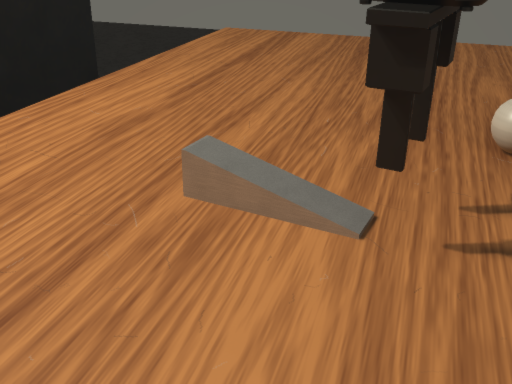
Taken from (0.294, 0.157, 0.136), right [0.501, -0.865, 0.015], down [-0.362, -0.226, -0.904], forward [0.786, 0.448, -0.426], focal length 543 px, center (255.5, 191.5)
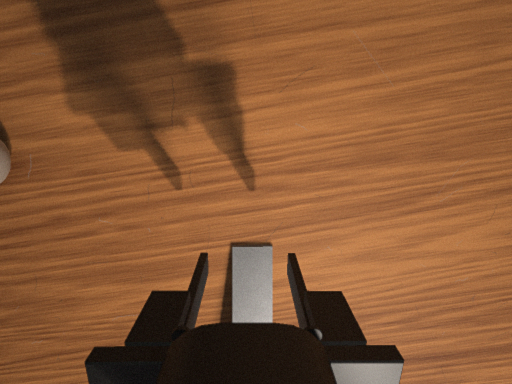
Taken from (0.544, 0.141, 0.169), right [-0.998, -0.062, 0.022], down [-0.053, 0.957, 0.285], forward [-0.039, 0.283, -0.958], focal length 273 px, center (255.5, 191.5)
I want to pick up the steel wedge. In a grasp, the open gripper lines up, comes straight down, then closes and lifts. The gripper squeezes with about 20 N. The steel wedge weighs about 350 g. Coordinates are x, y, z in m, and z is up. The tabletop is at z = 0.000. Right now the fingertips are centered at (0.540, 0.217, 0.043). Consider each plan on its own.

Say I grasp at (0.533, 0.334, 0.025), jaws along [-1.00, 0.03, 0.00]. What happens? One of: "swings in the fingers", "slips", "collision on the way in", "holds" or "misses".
holds

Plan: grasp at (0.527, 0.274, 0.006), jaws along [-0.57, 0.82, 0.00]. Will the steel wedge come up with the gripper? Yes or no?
No

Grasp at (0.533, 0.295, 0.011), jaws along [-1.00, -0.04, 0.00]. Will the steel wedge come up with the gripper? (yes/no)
yes
